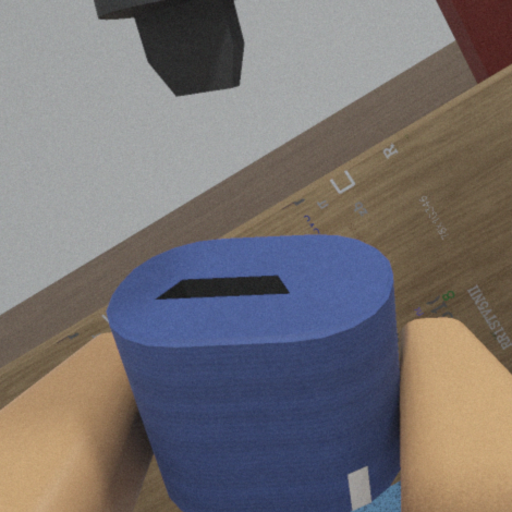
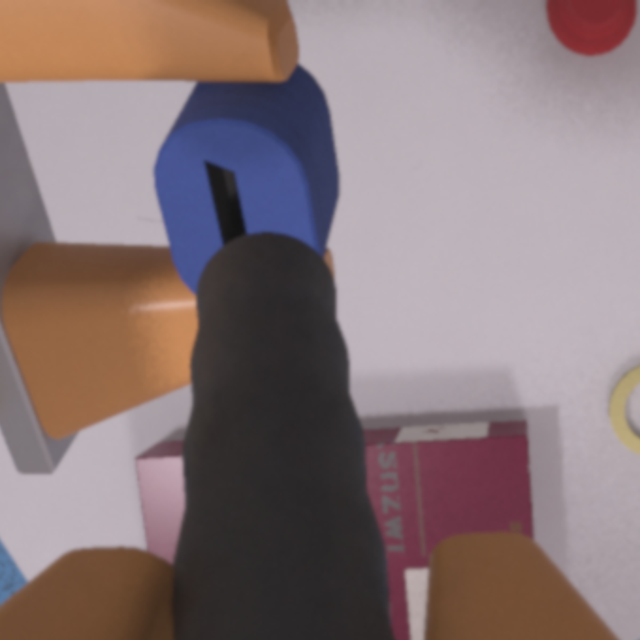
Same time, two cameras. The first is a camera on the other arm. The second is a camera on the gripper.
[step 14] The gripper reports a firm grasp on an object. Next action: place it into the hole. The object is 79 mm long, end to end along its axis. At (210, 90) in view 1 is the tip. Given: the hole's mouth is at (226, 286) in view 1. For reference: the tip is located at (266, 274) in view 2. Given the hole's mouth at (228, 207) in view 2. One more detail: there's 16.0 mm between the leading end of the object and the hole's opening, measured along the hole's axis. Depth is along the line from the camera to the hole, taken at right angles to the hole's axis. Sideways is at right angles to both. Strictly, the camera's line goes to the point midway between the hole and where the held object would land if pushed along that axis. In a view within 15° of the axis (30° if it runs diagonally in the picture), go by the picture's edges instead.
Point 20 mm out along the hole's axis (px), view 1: (177, 66)
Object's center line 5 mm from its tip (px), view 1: (194, 31)
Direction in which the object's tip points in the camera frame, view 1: [0.18, 0.92, 0.34]
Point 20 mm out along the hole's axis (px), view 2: (192, 295)
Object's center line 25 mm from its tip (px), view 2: (271, 376)
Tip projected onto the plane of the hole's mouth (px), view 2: (288, 206)
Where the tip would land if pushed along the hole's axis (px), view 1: (242, 248)

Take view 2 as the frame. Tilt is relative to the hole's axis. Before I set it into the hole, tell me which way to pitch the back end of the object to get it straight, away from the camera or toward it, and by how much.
Away from the camera by 12°

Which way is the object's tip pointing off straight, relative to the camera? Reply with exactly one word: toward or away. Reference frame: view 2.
away

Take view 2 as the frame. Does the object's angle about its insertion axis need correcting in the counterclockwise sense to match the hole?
Yes.

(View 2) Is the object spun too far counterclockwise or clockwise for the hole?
Clockwise

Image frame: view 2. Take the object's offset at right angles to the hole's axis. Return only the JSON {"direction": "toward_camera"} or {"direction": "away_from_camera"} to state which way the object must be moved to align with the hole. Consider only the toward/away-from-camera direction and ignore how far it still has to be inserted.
{"direction": "away_from_camera"}

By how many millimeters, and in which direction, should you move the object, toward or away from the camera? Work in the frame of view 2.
3.2 mm away from the camera

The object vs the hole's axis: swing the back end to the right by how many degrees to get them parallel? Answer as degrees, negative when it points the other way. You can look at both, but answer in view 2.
-7

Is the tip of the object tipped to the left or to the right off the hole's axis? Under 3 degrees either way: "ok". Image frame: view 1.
Right

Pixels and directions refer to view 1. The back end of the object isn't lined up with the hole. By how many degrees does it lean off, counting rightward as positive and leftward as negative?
-4°
